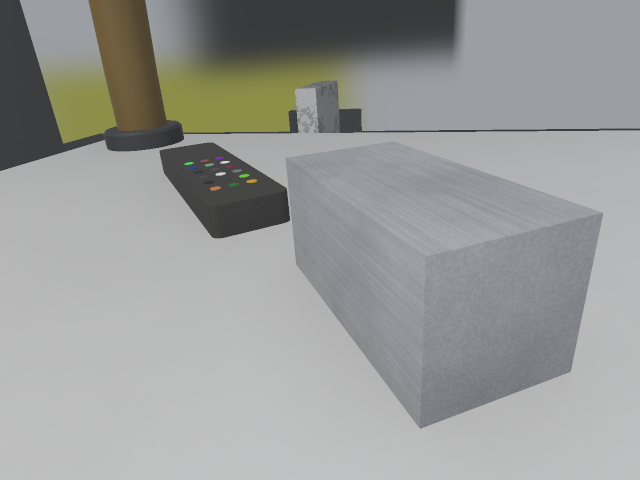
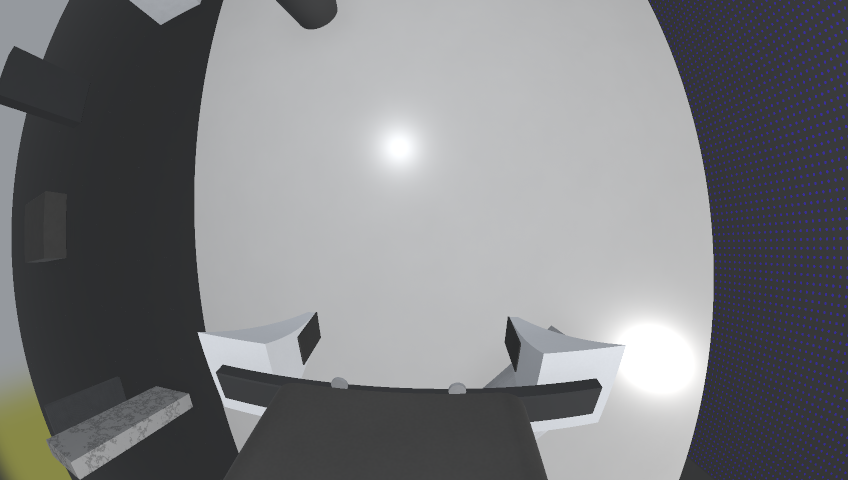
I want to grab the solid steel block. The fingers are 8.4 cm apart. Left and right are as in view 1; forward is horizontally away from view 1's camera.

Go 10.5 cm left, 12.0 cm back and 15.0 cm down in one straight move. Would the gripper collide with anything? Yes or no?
Yes
